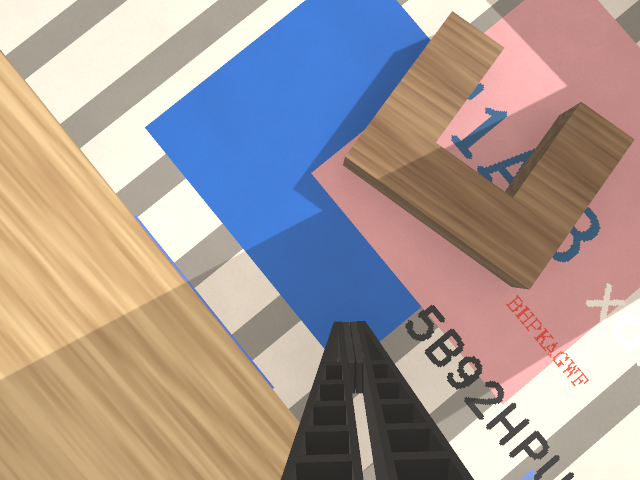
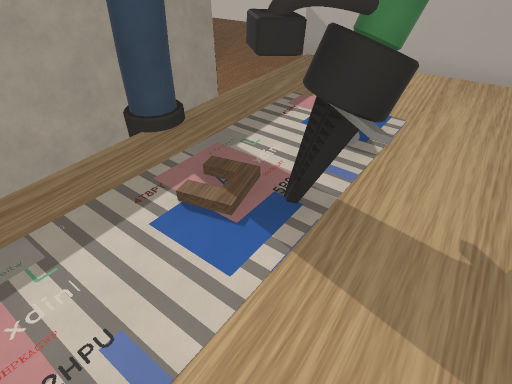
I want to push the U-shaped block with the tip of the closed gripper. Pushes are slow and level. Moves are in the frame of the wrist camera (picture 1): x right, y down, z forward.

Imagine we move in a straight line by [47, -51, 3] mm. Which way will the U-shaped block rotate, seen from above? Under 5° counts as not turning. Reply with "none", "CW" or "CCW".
CCW

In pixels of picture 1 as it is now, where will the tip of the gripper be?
[482, 190]

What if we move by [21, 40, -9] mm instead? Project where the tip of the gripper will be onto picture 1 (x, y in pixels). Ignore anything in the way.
[414, 465]
